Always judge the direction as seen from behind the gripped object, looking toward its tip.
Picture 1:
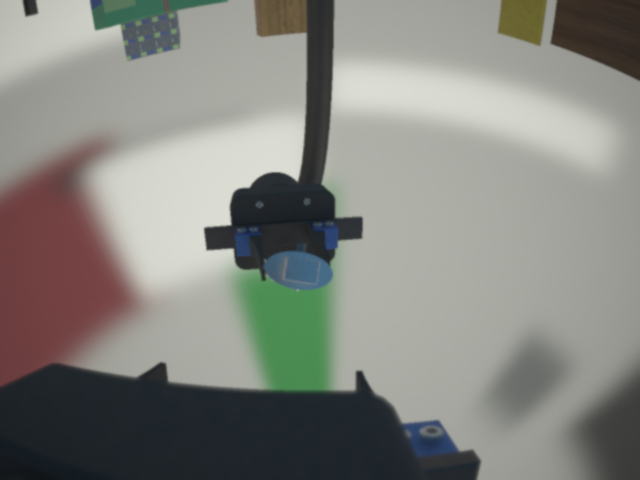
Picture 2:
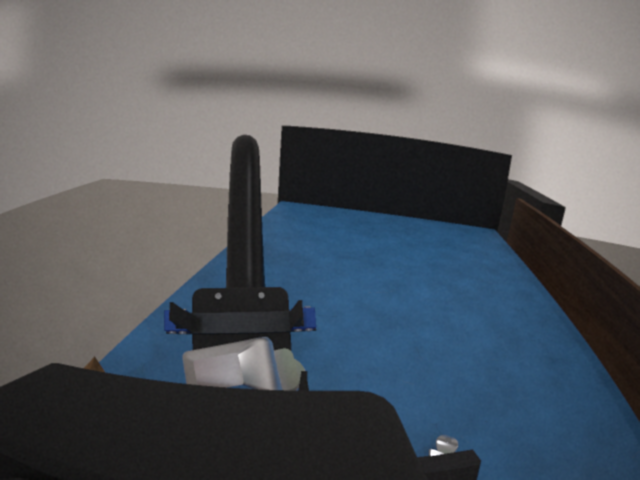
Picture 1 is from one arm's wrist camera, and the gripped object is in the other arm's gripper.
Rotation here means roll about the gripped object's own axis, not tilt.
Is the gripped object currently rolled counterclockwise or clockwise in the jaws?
Counterclockwise

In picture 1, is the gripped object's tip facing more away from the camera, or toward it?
Toward
